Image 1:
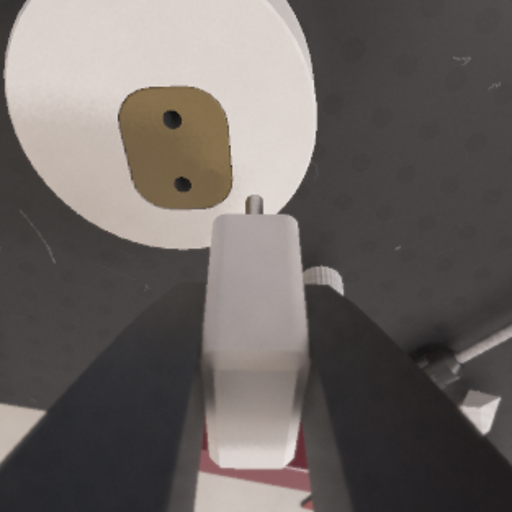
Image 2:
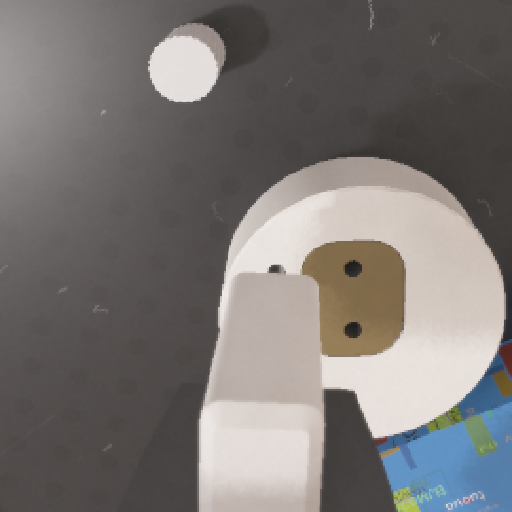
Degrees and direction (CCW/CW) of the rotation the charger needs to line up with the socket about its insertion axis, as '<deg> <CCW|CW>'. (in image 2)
3.8 CCW
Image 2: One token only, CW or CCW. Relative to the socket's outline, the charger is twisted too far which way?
CW
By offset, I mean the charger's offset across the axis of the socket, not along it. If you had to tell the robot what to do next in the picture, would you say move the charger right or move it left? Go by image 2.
I'd say move it right.
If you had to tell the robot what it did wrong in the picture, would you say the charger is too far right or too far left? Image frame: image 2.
I'd say it's too far left.
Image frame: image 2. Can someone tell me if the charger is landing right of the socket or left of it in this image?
It's landing left of it.
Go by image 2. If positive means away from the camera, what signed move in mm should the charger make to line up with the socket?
+13.2 mm
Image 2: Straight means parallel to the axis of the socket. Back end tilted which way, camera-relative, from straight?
Toward the camera.
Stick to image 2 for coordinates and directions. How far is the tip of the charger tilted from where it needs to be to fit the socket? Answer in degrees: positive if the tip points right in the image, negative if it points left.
+1.8°
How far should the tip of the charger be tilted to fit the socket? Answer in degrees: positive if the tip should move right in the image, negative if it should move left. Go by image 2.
-1.8°
